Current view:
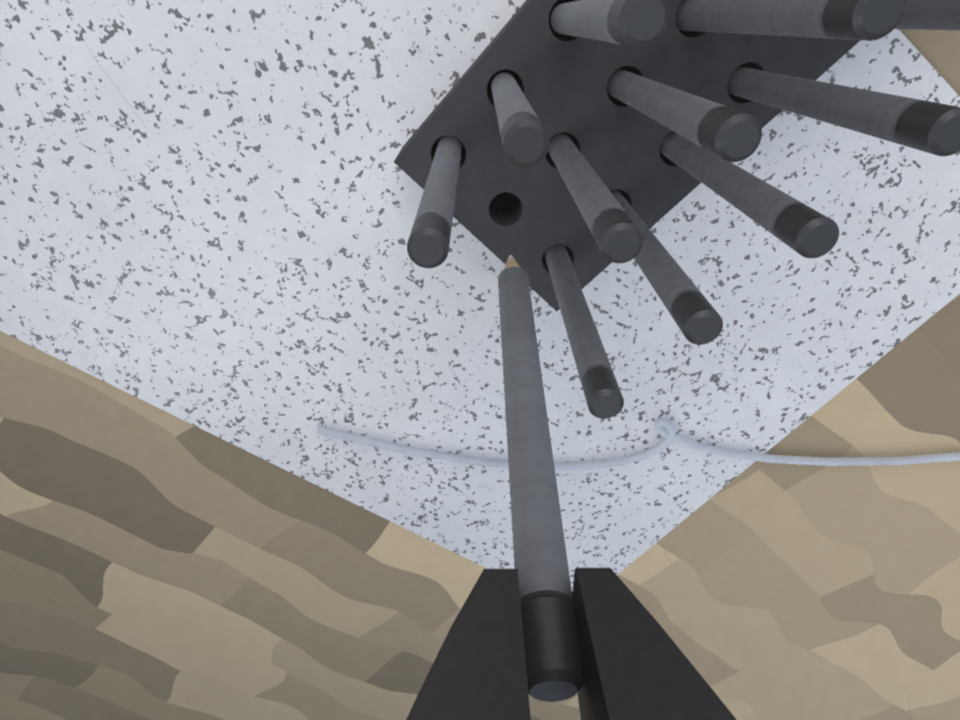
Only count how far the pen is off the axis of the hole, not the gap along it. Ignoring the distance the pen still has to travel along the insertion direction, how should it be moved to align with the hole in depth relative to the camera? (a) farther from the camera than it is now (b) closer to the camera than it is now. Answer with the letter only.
b

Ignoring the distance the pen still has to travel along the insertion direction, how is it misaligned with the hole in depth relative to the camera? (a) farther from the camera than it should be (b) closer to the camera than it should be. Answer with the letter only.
a

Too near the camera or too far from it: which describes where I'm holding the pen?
Too far from it.

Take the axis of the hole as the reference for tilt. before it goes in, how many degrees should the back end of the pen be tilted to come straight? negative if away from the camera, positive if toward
+8°

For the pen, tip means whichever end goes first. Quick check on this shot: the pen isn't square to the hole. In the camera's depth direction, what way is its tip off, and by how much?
Toward the camera, 8°
